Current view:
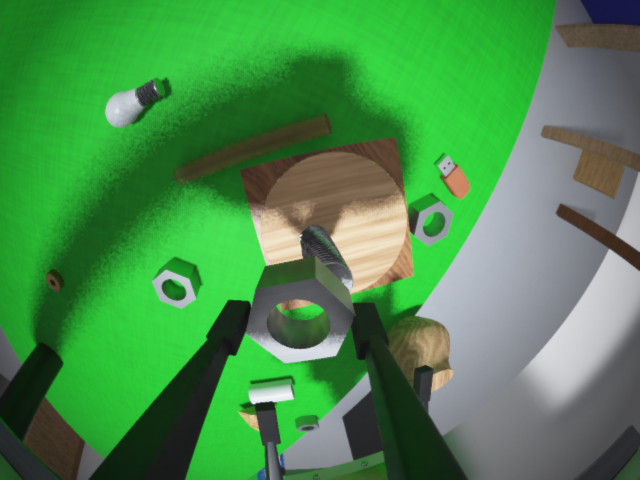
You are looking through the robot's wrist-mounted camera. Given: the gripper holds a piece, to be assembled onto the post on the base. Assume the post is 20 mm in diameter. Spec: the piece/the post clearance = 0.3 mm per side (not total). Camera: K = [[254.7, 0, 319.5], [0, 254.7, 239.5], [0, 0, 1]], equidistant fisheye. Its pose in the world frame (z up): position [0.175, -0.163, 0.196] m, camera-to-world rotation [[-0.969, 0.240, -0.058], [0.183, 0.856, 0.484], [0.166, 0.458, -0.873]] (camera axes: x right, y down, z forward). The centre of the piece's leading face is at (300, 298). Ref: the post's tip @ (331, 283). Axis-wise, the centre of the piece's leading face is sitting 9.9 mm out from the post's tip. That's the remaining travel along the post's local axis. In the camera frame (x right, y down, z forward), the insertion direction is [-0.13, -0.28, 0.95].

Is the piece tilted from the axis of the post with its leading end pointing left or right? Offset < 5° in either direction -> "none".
right
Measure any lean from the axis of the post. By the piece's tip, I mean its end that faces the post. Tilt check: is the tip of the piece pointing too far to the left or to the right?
right
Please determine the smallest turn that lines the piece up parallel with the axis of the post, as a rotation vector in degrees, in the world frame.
[1, -6, -1]
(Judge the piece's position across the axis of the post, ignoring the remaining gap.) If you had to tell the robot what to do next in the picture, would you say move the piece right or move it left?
I'd say move it right.
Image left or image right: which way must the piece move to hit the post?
Image right
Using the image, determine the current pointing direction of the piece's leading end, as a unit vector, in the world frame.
[-0.11, 0.18, -0.98]
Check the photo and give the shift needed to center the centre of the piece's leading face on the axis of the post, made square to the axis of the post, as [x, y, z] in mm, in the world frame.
[-13.2, 2.3, 0.5]
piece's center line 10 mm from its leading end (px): (299, 313)
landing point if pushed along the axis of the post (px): (299, 286)
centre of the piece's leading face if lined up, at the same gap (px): (335, 295)
